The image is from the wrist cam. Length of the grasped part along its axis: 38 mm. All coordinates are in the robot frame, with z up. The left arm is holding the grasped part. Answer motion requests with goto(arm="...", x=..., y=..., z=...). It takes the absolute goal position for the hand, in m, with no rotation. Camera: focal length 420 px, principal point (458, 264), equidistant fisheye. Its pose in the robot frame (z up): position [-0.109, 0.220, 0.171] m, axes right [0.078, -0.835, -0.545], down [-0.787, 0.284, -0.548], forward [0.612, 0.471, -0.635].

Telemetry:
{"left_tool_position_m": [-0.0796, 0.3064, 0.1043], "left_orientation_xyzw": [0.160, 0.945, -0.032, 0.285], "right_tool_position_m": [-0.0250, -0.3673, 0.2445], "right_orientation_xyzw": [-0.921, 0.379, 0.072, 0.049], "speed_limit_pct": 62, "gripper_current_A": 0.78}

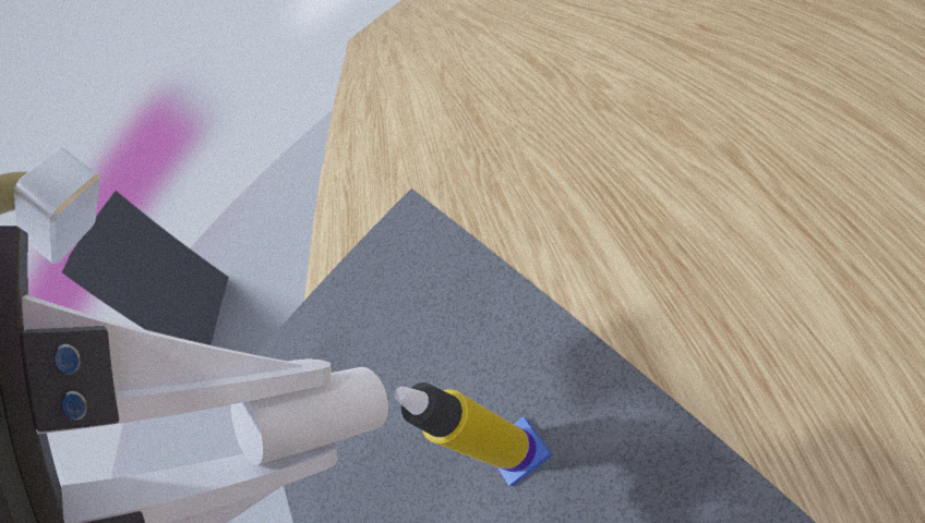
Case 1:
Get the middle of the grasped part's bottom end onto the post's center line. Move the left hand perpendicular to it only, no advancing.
goto(arm="left", x=-0.0769, y=0.2991, z=0.1043)
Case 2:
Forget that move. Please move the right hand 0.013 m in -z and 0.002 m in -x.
goto(arm="right", x=-0.0270, y=-0.3673, z=0.2315)
